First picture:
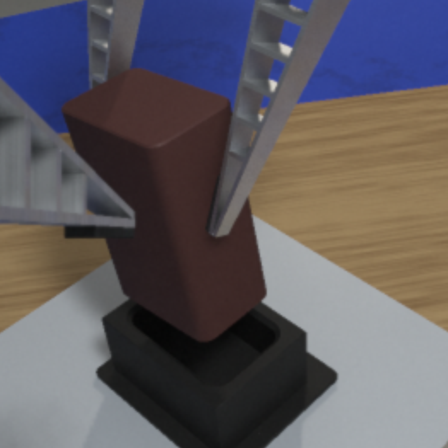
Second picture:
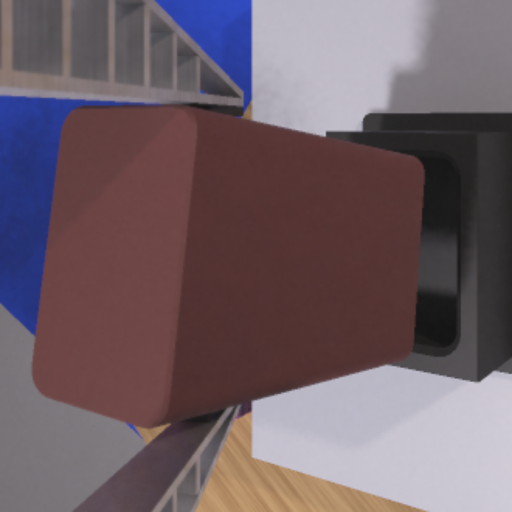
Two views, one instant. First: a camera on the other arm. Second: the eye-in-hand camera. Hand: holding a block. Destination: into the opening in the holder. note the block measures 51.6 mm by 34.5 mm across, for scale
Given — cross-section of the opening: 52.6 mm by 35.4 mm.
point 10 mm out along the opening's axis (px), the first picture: [200, 307]
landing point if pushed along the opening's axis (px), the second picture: [394, 242]
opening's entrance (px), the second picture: [396, 249]
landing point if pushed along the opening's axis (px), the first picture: [197, 323]
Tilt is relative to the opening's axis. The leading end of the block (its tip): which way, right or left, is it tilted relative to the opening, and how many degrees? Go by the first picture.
Right, 5°
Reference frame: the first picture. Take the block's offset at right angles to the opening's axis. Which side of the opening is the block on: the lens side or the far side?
the far side
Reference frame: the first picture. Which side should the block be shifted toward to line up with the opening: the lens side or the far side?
the lens side
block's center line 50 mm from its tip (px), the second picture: [233, 253]
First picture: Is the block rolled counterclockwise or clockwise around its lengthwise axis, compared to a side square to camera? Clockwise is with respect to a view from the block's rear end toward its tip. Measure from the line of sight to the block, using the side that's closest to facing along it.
counterclockwise
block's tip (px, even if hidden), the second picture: [361, 252]
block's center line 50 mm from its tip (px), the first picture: [164, 184]
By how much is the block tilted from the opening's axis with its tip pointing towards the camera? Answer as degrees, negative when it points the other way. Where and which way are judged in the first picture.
6
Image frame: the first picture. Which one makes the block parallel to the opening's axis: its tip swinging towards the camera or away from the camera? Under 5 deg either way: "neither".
away
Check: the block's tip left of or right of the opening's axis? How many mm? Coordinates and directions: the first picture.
left, 1.7 mm
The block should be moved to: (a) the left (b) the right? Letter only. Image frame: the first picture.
b
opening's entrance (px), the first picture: [202, 324]
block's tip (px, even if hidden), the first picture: [193, 292]
